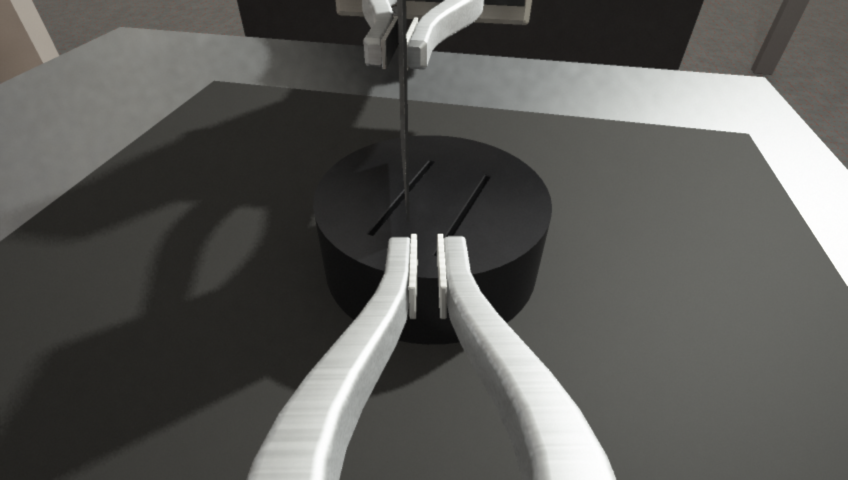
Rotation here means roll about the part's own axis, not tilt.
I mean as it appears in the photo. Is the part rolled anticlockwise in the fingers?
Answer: yes

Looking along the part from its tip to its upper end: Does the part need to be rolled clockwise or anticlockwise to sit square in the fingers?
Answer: anticlockwise

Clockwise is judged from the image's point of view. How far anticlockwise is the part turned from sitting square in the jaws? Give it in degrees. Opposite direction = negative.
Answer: 12

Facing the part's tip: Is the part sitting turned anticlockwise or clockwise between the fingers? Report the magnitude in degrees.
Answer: 12° clockwise
